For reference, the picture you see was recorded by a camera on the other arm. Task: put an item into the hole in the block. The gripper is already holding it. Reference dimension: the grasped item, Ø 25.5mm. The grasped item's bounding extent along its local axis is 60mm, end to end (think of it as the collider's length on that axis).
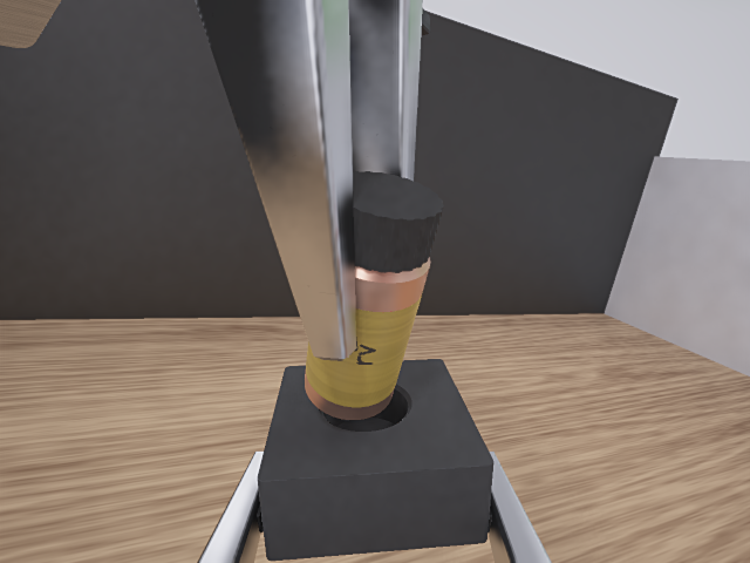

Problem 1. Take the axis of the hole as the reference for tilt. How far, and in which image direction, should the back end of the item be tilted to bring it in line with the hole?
9° to the left

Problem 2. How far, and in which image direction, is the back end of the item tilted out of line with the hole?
9° to the right

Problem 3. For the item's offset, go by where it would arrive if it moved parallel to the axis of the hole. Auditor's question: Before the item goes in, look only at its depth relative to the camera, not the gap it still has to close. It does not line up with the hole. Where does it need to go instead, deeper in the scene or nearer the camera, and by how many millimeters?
Deeper in the scene, 7.0 mm

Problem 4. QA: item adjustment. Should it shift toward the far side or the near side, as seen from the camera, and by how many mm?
Far side, 7.0 mm

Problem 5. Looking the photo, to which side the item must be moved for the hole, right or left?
Right

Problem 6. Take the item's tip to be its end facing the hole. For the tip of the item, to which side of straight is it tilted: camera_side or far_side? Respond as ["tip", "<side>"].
["tip", "far_side"]
